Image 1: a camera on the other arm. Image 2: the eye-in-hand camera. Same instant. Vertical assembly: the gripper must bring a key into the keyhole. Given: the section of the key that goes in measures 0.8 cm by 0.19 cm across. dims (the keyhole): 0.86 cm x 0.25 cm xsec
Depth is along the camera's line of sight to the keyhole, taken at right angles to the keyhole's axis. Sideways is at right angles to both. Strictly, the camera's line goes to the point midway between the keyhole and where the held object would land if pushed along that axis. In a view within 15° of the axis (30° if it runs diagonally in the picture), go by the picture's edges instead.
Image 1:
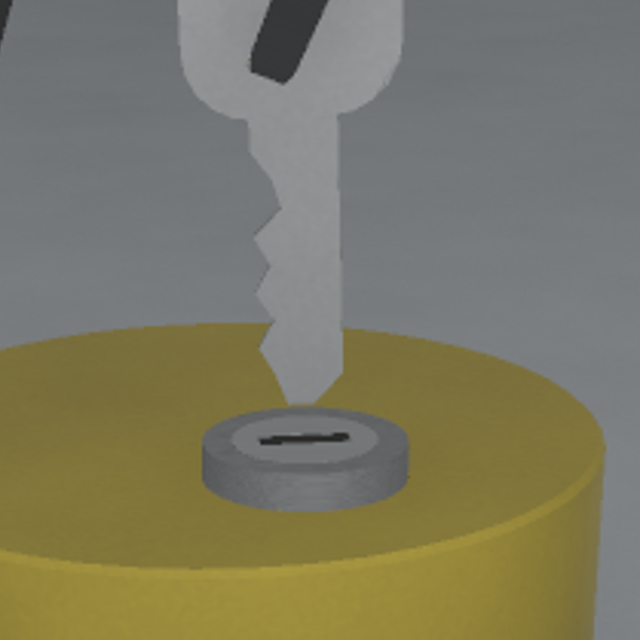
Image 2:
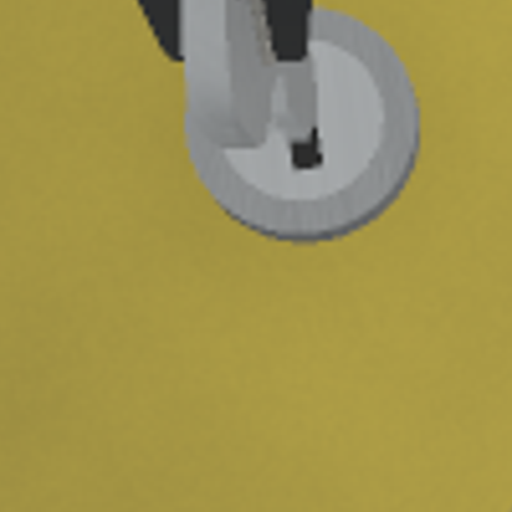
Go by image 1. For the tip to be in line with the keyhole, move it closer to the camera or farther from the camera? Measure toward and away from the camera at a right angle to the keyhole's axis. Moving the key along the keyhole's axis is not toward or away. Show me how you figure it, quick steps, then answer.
Image 1: tip at (301, 401), keyhole at (304, 439)
Image 2: tip at (306, 110), keyhole at (300, 119)
Let g be the gap along the axis, d the offset away from image 1's camera, and s the offset to the right in image 1
s ≈ -0.3 mm
In image 1 it looks 3.6 mm out along the axis: 0.94 g + 0.33 d = 3.6
In image 2 it looks 0.8 mm across the axis (right is positive): -0.9 d + 0.44 s = 0.8
Solving: g = 4.2 mm, d = -1.0 mm
Answer: farther
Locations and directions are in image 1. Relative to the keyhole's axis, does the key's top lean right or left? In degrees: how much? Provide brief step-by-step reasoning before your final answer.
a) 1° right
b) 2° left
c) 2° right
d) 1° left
Tip at (301, 401)
20 mm back along its center line: (295, 194)
If it were straight, that would be at (302, 195)
The difference has a component of 7.5 px left
At about 11.07 px/mm, that's 7.5 / 11.07 = 0.7 mm
Its top leans asin(0.7 / 20) = 2° that way, so its tip points right
Answer: b
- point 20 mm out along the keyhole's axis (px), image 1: (305, 237)
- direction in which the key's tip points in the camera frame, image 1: [0.10, 0.93, 0.36]
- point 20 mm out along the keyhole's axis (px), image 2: (267, 55)
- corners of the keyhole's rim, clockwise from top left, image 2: (278, 72), (307, 67), (323, 166), (293, 171)
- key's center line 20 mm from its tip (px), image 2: (269, 53)
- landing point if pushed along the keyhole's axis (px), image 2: (312, 122)
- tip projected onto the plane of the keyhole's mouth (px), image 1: (300, 442)
